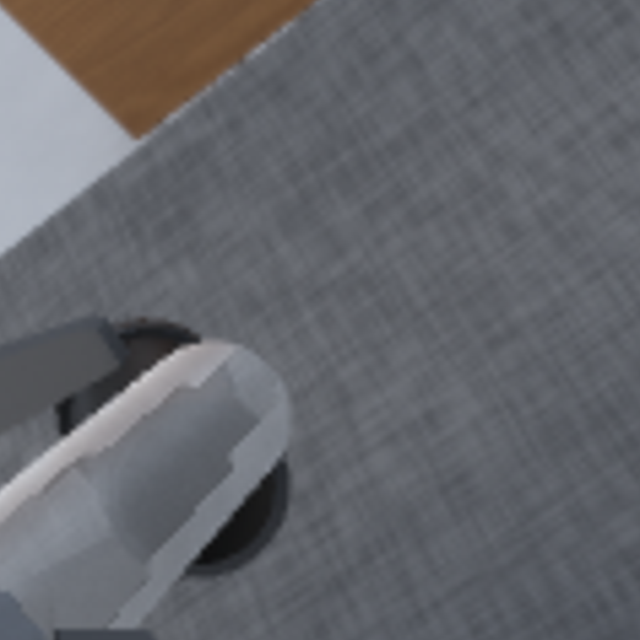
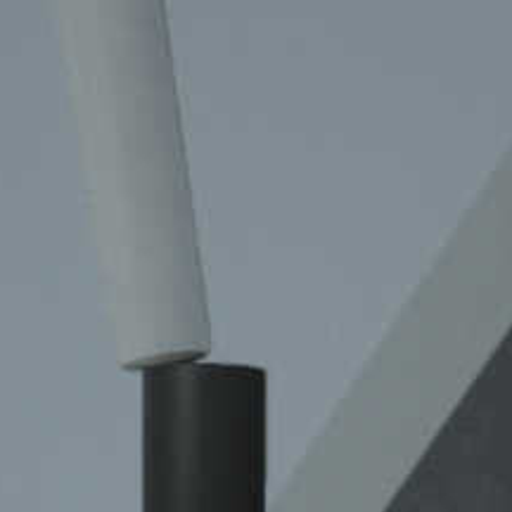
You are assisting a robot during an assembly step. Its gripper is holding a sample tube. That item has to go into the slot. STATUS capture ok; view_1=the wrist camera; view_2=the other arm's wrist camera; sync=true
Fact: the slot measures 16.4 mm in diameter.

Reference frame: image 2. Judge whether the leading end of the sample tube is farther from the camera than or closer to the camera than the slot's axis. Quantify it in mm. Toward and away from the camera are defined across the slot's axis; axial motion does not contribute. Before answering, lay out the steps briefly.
Image 2: tip at x=165, y=360, slot at x=204, y=371
Image 1: tip at x=216, y=414, slot at x=197, y=490
Let g be the gap along the axis, d the offset away from image 2's camera, and s the offset to the right in image 2
s ≈ -6.3 mm
In image 2 it looks 1.8 mm out along the axis: 0.99 g - 0.13 d = 1.8
In image 1 it looks 5.8 mm across the axis (right is positive): 1.0 d + 0.04 s = 5.8
Solving: g = 2.6 mm, d = 6.1 mm
Answer: Farther, 6.1 mm

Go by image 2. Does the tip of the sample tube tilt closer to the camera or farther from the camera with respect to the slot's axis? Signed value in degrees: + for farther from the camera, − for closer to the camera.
18

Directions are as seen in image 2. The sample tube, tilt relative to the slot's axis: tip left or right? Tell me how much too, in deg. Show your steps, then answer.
Tip at x=165, y=360
30 mm back along its center line: x=134, y=163
If it were straight, that would be at x=165, y=171
The difference has a component of 29.7 px left
At about 6.43 px/mm, that's 29.7 / 6.43 = 4.6 mm
Its rear end leans asin(4.6 / 30) = 9° that way, so its tip points right
Answer: Right, 9°

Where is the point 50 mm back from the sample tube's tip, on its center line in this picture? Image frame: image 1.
x=89, y=537

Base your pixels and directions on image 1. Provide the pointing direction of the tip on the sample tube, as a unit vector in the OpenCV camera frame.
[0.37, -0.28, 0.89]

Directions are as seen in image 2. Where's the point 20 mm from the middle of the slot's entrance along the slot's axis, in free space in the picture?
x=205, y=241

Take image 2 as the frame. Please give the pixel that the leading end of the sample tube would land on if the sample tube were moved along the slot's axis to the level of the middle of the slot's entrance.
x=165, y=376

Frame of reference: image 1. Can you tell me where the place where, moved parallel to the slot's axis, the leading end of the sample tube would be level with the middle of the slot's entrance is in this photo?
x=213, y=410
